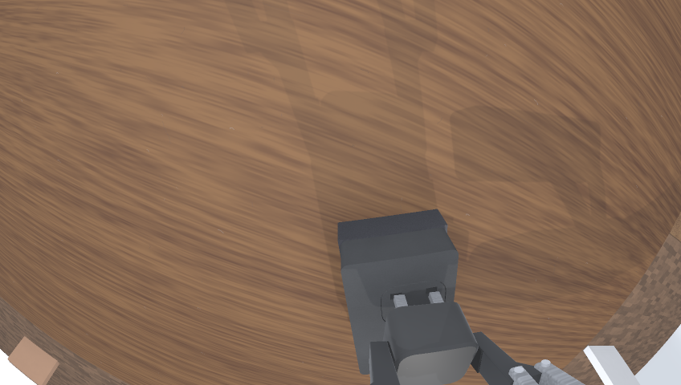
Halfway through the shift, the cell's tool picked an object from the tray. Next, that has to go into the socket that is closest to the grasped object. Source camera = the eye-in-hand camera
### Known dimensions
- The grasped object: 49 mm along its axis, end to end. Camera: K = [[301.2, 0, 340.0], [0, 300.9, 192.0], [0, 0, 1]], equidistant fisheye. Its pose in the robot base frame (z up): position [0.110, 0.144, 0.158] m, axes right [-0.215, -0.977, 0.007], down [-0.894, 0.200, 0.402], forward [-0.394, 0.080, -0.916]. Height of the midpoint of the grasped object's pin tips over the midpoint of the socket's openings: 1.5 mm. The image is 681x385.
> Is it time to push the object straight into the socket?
Not yet. Roll the object 8 degrees counterclockwise, as seen from its rear end. Then slide it straight in.

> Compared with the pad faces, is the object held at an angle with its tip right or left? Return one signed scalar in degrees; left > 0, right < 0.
2

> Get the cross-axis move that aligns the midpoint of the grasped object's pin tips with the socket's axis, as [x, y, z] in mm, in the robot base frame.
[0.4, -0.1, 0.0]

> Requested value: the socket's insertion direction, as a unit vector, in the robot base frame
[0.00, 0.00, -1.00]

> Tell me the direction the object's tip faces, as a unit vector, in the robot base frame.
[0.01, 0.03, -1.00]

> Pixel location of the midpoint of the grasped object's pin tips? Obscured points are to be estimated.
(414, 306)

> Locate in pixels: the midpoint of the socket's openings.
(413, 304)

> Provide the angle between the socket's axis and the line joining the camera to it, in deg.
47

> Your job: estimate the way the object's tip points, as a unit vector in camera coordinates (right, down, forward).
[-0.04, -0.41, 0.91]

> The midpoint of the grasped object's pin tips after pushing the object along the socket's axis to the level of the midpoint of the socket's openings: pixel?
(413, 304)

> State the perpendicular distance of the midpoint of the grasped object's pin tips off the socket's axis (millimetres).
0.4
